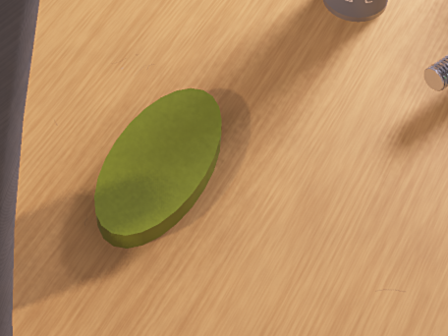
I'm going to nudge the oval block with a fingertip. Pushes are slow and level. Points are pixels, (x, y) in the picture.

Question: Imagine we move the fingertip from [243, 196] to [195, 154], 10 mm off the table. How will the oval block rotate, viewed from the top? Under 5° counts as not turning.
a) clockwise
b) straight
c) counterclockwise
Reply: c
